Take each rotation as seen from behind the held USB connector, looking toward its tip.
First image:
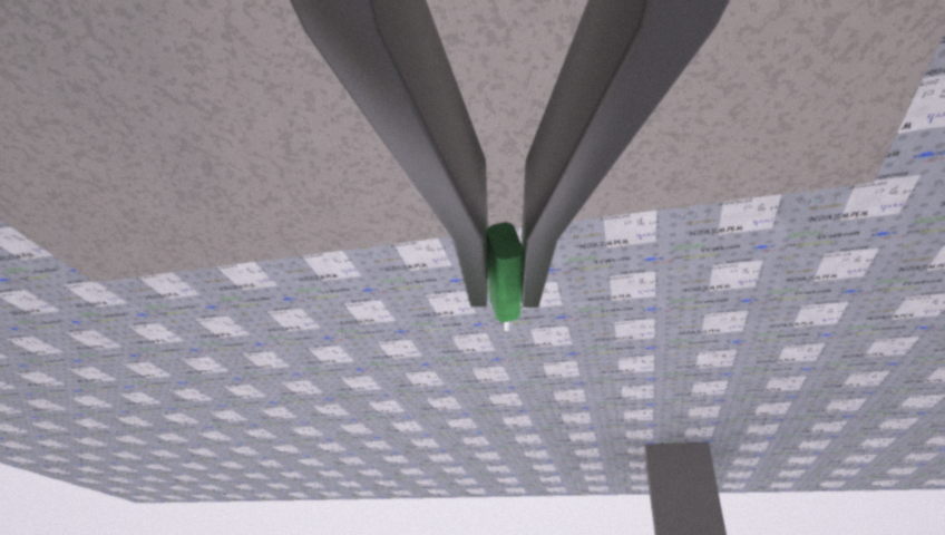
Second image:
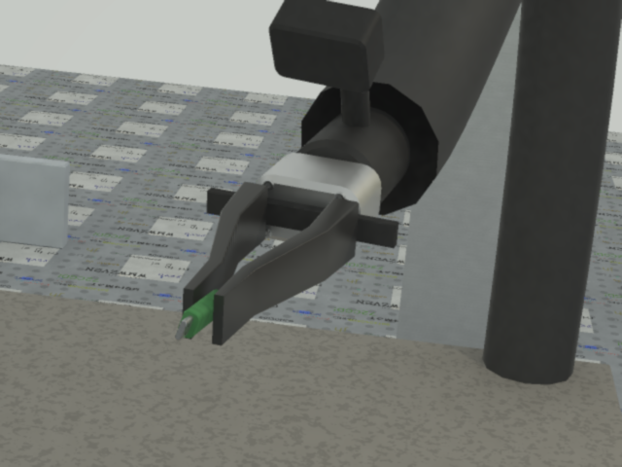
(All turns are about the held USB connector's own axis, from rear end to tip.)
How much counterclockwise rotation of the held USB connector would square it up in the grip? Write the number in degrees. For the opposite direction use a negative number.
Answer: -17
